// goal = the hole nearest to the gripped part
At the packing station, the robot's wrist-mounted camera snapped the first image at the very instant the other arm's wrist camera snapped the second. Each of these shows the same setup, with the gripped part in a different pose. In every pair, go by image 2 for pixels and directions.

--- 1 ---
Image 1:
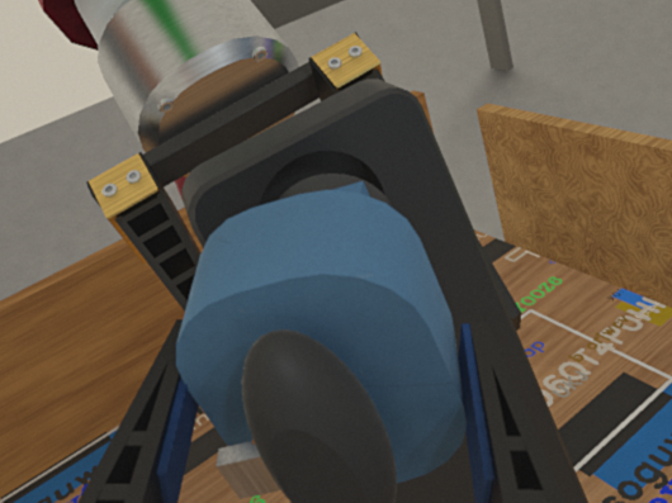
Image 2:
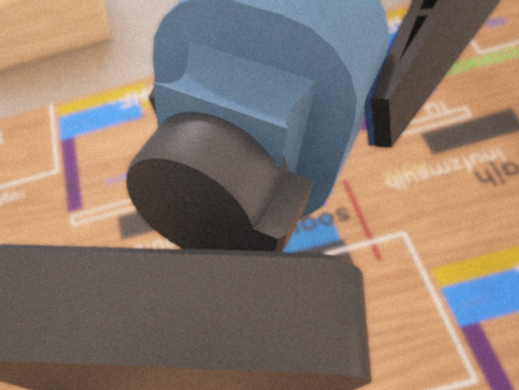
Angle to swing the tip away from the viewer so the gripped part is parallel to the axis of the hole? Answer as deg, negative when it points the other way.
10

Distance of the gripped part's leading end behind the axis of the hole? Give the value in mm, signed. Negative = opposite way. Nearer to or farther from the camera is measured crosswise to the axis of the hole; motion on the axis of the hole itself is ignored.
-3

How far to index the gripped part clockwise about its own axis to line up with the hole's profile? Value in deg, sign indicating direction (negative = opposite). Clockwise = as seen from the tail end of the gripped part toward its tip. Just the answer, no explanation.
-1

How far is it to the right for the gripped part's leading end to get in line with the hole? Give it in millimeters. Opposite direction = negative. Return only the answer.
0

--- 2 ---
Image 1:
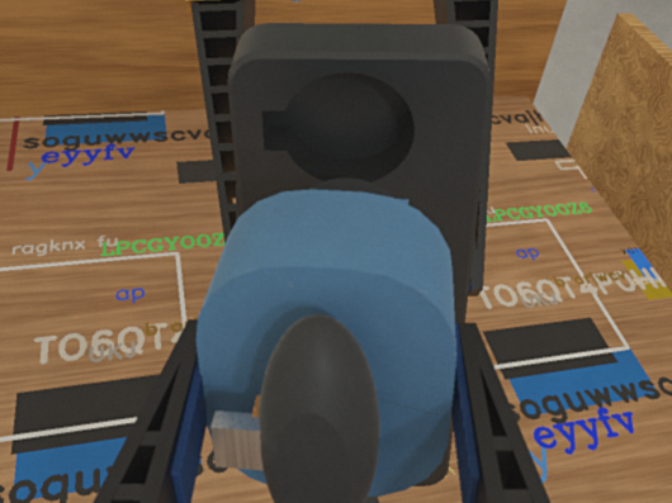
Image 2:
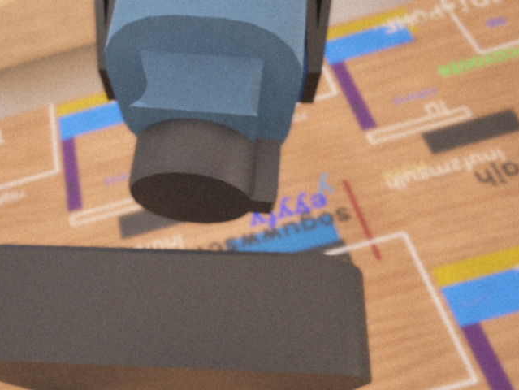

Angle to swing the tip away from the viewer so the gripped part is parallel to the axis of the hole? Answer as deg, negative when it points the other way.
-3

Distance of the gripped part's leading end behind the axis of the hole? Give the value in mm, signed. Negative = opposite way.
10

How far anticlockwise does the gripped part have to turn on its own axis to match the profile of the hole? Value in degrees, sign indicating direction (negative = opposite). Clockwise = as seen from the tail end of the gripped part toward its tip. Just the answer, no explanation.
0

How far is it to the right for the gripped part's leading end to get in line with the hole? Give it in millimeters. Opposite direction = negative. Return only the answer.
0
